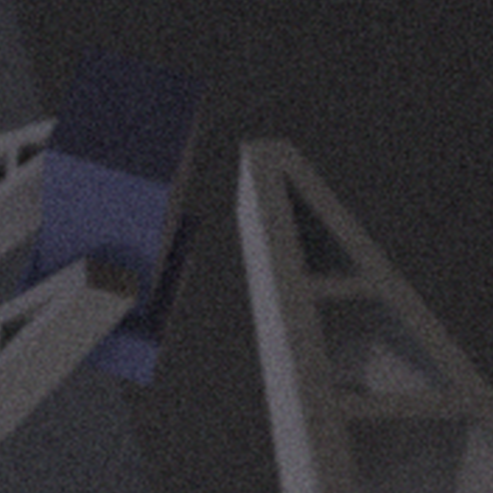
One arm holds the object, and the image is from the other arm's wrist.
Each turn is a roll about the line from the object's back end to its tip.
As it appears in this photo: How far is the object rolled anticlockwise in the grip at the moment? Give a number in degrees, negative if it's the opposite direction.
-15.1

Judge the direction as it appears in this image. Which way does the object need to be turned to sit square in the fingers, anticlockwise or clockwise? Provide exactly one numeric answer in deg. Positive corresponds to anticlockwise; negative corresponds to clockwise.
15.1

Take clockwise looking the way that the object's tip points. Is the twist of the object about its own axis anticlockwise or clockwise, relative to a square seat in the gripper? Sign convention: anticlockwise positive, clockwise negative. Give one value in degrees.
15.1
